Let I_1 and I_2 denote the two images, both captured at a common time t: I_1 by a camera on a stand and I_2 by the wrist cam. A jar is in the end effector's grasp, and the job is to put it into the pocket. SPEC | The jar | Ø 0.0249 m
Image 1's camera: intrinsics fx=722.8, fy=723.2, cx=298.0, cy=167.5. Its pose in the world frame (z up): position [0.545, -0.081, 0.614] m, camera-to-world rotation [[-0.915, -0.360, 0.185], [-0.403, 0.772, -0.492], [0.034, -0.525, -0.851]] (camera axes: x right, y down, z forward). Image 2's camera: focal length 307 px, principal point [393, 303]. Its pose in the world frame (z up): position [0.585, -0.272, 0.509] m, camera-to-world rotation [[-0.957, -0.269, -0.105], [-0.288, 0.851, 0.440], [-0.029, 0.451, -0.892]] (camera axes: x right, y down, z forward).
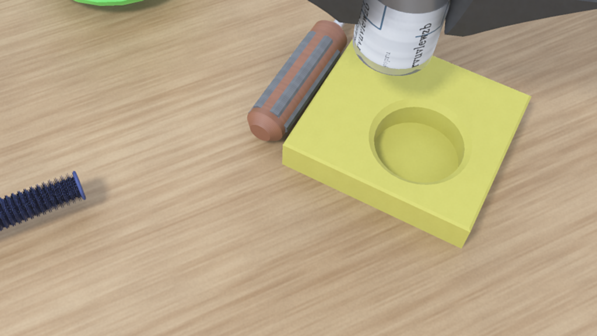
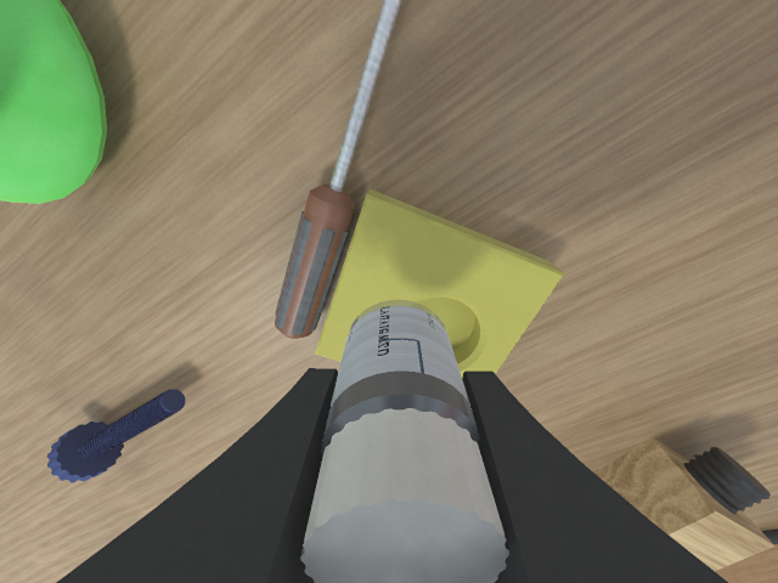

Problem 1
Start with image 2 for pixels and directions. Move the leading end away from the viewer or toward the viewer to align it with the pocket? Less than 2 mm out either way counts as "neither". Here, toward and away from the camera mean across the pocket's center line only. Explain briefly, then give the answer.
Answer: Image 2: leading end at [397, 340], pocket at [438, 338]
Image 1: leading end at [391, 48], pocket at [420, 140]
Let g be the gap along the axis, d the offset away from image 2's camera, and s the offset to the right in image 2
s ≈ -11.8 mm
In image 2 it looks -1.1 mm out along the axis: 0.56 g + 0.83 d + 0.08 s = -1.1
In image 1 it looks 24.3 mm out along the axis: 0.58 g - 0.77 d + 0.27 s = 24.3
Solving: g = 24.9 mm, d = -17.0 mm
Answer: Away

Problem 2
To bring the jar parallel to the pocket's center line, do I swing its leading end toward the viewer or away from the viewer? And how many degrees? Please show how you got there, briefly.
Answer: Leading end at [397, 340]
30 mm back along its center line: [400, 440]
If it were straight, that would be at [394, 443]
The difference has a component of 1.8 px toward the viewer
At about 4.23 px/mm, that's 1.8 / 4.23 = 0.4 mm
Its tail end leans asin(0.4 / 30) = 1° that way, so its leading end points away from the viewer
Answer: 1 deg toward

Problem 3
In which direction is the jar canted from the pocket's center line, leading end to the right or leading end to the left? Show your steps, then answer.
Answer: Leading end at [397, 340]
30 mm back along its center line: [400, 440]
If it were straight, that would be at [394, 443]
The difference has a component of 6.6 px to the right
At about 6.06 px/mm, that's 6.6 / 6.06 = 1.1 mm
Its tail end leans asin(1.1 / 30) = 2° that way, so its leading end points to the left
Answer: Left
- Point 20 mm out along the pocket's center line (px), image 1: [432, 103]
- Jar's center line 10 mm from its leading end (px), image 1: [397, 26]
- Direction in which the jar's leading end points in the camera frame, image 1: [-0.07, 0.54, 0.84]
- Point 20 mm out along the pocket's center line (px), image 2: [445, 377]
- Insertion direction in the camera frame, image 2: [0.03, -0.45, 0.89]
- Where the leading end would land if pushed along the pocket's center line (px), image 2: [398, 298]
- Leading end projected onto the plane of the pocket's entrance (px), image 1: [381, 97]
